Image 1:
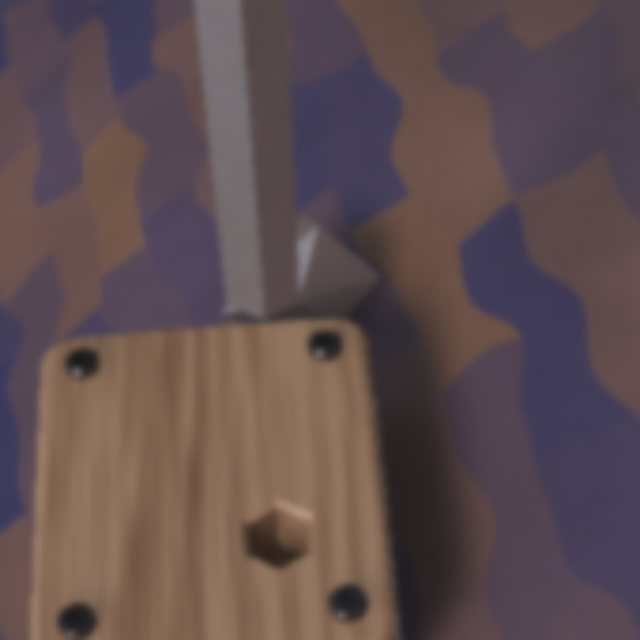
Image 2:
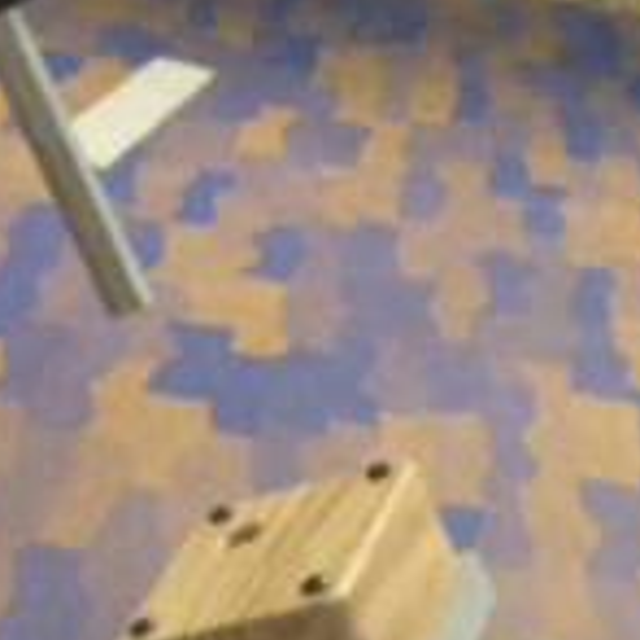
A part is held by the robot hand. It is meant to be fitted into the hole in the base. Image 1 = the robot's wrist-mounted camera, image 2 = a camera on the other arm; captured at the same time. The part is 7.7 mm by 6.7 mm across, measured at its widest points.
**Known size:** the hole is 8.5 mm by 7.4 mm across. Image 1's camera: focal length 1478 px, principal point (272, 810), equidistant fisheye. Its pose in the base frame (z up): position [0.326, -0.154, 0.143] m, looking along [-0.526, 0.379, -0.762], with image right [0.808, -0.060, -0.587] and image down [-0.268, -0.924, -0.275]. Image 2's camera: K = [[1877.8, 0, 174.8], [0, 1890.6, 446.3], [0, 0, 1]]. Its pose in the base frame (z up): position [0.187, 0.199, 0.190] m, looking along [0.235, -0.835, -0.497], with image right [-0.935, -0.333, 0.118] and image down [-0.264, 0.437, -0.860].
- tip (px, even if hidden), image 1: (263, 291)
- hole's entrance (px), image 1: (278, 534)
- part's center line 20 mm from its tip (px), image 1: (250, 132)
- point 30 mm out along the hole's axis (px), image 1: (266, 373)
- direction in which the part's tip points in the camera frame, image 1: [0.04, 0.37, 0.93]
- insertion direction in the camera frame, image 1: [0.04, 0.37, 0.93]
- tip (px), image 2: (132, 309)
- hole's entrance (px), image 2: (239, 536)
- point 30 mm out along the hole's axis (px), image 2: (165, 378)
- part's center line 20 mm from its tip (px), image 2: (78, 196)
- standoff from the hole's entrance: 42.5 mm
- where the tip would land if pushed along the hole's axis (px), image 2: (239, 535)
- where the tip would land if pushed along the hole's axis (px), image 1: (280, 536)
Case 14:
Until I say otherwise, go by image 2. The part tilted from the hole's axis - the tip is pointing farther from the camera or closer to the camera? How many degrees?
0°
